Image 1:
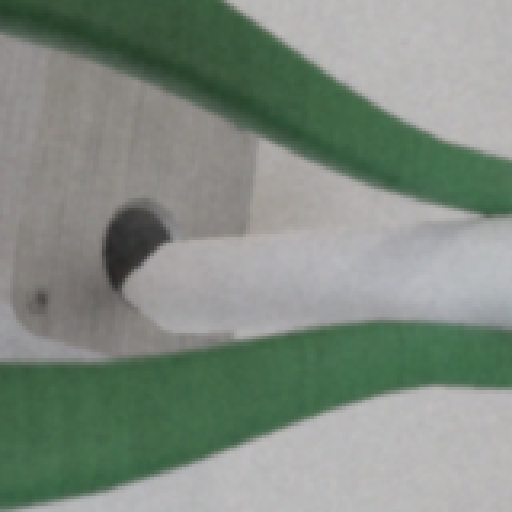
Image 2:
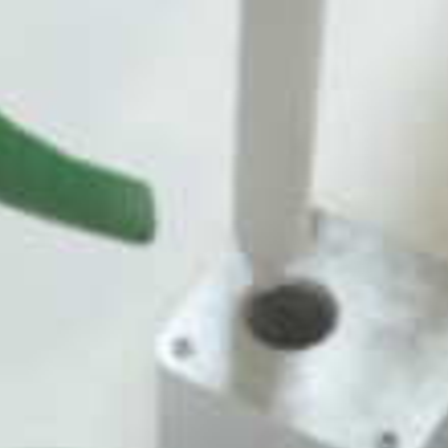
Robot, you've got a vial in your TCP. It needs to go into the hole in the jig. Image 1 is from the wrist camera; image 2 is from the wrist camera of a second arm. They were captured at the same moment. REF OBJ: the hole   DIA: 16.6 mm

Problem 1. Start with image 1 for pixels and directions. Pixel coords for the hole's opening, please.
[145, 255]
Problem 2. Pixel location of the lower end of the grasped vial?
[130, 289]
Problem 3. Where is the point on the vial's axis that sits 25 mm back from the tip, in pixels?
[225, 284]
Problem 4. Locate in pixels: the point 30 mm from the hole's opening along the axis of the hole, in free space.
[277, 239]
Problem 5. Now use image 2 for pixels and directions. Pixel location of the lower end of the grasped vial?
[266, 284]
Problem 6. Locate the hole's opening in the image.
[289, 312]
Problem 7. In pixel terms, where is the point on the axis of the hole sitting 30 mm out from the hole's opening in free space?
[300, 197]
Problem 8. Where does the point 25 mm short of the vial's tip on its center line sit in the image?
[272, 177]
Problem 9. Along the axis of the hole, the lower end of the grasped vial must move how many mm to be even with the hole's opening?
1.0 mm
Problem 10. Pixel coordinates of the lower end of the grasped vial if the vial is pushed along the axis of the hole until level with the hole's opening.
[266, 287]
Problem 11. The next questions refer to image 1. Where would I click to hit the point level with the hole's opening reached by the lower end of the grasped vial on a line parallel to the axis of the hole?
[126, 290]
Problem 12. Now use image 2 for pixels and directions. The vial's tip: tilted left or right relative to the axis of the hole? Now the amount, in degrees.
1° right
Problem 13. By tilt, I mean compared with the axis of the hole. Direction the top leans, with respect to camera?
Away from the camera.
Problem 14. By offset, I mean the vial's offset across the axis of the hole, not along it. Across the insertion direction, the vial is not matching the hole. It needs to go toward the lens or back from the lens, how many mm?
Toward the lens, 5.8 mm.
